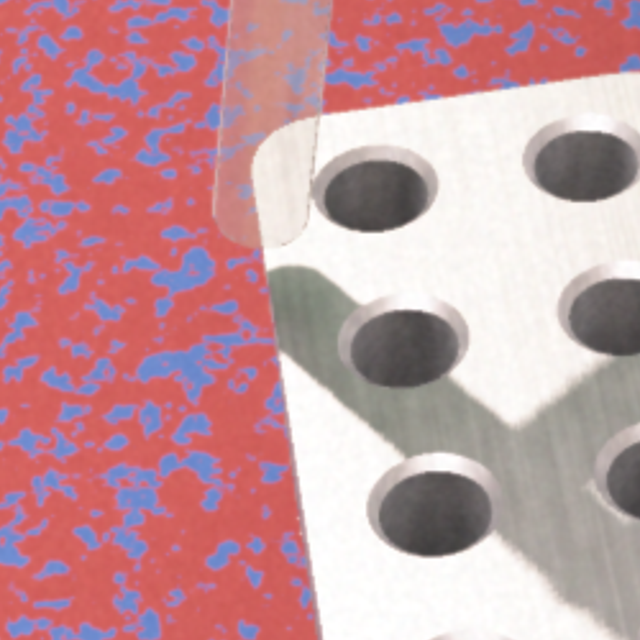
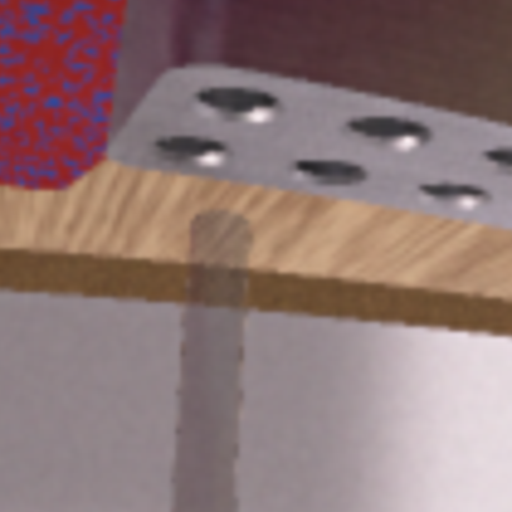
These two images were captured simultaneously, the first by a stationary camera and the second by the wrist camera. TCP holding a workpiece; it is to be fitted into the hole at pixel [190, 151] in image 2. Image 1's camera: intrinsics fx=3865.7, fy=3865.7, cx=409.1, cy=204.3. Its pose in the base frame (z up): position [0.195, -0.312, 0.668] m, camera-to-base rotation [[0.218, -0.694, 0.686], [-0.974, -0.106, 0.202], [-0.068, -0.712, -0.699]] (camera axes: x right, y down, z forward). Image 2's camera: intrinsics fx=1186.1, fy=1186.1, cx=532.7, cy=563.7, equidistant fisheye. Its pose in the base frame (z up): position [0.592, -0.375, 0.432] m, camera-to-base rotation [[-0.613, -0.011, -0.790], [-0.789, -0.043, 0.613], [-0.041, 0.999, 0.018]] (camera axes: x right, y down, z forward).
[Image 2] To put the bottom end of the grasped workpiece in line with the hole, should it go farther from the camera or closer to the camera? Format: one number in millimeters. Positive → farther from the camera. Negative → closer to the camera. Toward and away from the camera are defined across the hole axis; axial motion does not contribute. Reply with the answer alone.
-15.3
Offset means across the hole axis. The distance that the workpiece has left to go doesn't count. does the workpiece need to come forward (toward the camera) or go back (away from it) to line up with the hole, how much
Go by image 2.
forward, 15.3 mm
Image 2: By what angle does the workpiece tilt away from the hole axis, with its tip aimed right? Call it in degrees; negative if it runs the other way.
0.0
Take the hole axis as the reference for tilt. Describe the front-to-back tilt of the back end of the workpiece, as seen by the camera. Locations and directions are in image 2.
Leaning toward the camera
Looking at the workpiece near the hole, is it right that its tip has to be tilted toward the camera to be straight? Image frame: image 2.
Yes
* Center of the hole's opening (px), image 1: (375, 188)
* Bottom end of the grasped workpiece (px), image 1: (260, 220)
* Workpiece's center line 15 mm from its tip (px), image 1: (270, 111)
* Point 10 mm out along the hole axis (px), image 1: (368, 122)
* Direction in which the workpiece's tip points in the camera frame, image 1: [-0.10, 0.76, 0.65]
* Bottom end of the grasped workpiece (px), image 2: (221, 221)
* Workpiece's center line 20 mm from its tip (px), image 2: (213, 331)
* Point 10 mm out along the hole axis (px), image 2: (184, 211)
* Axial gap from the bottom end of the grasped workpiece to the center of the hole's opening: 7.4 mm
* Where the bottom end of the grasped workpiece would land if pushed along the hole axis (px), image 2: (225, 180)
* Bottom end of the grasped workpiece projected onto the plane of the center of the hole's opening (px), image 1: (266, 268)
